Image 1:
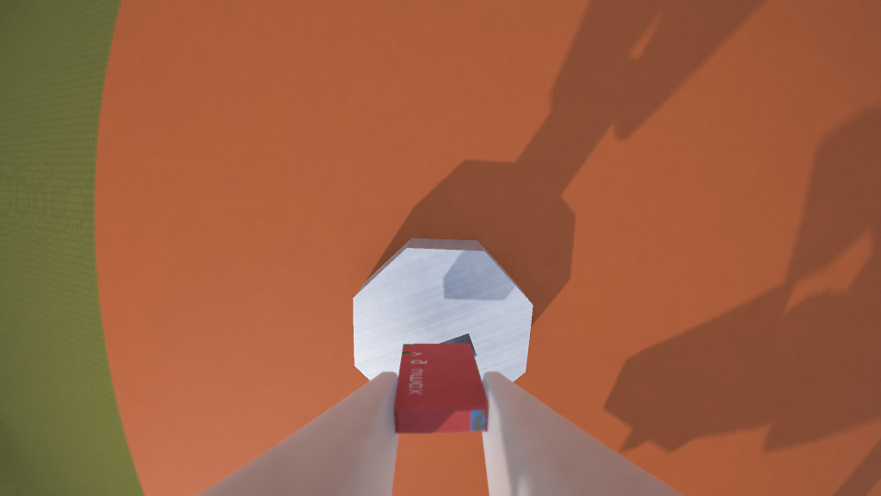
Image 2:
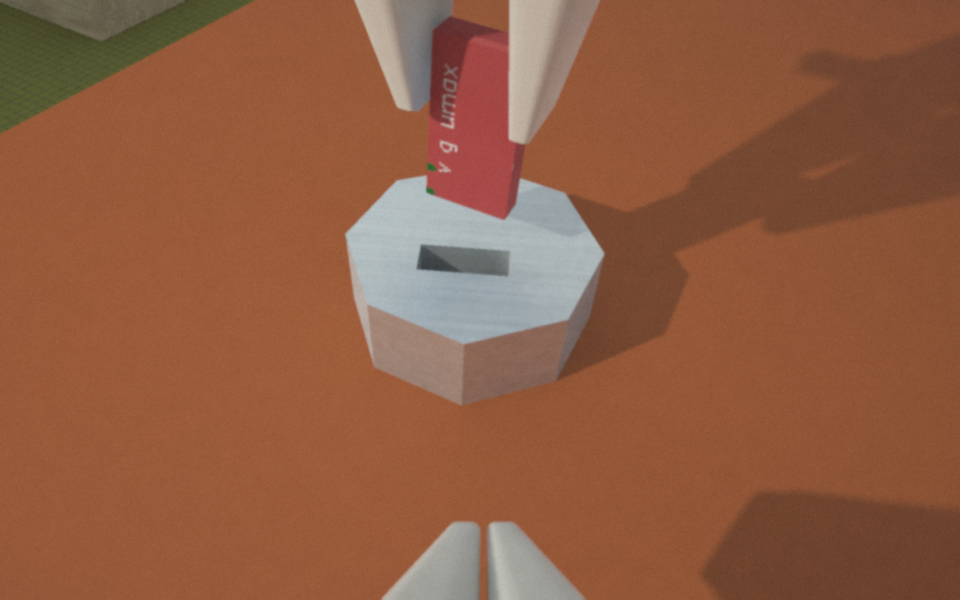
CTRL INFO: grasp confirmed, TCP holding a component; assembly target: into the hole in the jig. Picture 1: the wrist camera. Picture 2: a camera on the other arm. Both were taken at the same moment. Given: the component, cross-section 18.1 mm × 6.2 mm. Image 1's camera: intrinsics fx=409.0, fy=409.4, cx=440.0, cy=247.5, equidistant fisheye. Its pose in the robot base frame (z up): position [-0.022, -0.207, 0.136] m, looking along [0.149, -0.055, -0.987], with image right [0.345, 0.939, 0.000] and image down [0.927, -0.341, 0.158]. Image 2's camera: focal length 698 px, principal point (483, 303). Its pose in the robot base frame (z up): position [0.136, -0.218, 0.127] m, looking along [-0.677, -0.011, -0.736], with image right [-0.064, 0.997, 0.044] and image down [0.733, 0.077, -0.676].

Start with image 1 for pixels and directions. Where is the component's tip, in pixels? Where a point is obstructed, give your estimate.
(436, 353)

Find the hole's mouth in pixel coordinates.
(441, 355)

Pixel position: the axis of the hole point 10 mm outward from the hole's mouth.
(442, 369)

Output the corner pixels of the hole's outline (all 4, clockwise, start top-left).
(406, 354), (468, 333), (477, 355), (416, 375)

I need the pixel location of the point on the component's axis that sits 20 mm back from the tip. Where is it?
(439, 384)

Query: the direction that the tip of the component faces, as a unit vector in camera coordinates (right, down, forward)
[-0.03, -0.12, 0.99]

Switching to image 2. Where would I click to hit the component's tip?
(470, 201)

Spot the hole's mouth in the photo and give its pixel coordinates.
(464, 260)

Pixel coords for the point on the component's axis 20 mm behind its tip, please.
(478, 117)

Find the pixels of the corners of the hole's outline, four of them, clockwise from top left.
(420, 244), (510, 251), (508, 276), (416, 269)

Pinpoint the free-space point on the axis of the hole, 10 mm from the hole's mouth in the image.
(465, 225)

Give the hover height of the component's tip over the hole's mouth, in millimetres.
12

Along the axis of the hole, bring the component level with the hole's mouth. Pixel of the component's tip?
(469, 241)

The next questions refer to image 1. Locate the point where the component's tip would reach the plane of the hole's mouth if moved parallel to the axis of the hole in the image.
(437, 337)

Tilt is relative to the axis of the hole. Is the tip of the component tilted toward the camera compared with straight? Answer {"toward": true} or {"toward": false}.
{"toward": false}

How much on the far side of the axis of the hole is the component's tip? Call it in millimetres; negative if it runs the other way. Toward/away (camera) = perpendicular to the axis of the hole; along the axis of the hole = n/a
-6

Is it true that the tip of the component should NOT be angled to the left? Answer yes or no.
yes

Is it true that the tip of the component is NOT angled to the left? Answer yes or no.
no

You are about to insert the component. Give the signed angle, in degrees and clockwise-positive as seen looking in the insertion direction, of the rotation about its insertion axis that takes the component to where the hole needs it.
-20.2°

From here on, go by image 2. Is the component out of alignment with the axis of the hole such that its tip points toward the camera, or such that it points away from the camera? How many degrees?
1.5 deg toward

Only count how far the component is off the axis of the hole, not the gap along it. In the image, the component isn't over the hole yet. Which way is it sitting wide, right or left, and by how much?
Right, 1 mm
